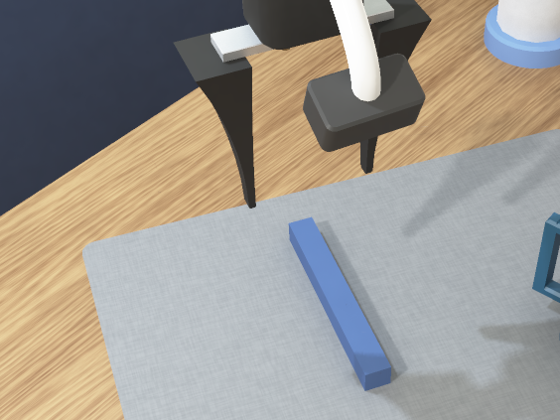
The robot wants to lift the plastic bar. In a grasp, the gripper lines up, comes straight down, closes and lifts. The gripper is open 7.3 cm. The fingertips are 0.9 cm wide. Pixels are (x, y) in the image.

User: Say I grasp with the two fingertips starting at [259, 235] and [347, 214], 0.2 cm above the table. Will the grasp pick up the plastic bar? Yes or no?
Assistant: No
